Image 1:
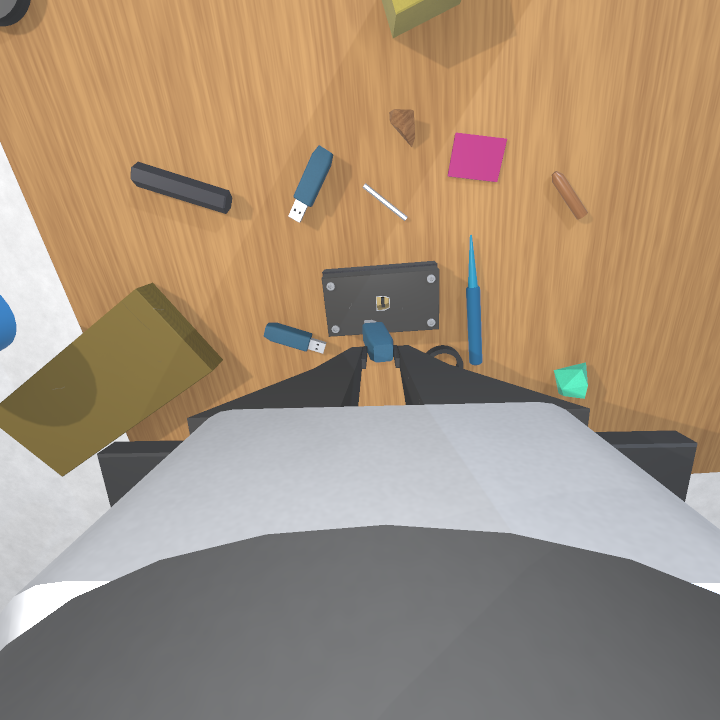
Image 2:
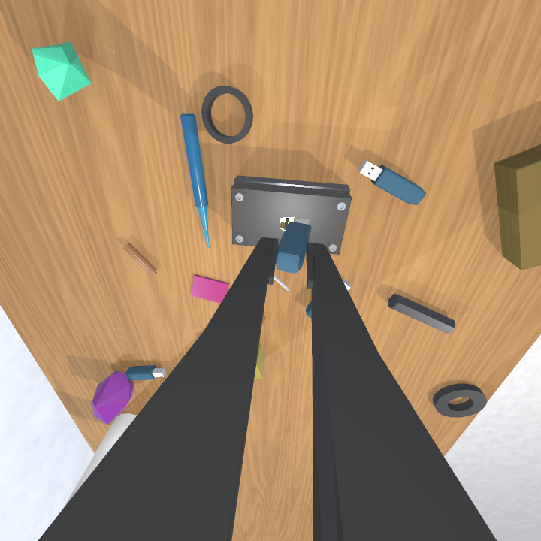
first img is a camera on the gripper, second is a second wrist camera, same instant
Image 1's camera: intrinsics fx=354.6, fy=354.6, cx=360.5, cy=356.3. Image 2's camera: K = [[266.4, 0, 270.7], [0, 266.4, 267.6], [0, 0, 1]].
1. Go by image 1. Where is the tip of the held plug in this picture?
(370, 325)

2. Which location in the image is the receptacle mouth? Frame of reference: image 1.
(383, 303)

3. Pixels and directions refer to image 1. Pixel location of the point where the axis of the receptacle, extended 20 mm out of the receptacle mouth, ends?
(384, 311)

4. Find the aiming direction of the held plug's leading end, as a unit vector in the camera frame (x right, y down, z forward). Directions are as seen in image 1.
[-0.12, -0.38, 0.92]

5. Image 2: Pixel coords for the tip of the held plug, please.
(301, 224)

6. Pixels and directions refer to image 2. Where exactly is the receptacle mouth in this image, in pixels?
(286, 223)

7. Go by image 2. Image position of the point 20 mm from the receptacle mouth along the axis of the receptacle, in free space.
(285, 236)

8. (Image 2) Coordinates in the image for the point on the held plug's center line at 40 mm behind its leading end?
(289, 257)

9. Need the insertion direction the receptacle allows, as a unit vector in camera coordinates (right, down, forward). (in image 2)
[0.09, -0.52, 0.85]

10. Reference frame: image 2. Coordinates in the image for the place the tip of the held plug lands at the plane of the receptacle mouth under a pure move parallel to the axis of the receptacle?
(301, 213)

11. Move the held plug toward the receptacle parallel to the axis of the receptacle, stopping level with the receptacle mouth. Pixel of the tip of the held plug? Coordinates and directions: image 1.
(370, 316)

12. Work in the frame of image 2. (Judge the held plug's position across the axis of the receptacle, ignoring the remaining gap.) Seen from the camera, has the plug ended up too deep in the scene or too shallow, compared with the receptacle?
Too shallow

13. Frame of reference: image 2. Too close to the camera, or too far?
Too close.

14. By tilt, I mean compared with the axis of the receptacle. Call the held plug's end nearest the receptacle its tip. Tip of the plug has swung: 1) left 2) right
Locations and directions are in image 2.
2

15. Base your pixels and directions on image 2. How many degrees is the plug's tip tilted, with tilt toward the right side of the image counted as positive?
8°

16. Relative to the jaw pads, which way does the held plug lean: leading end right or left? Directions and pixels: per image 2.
right
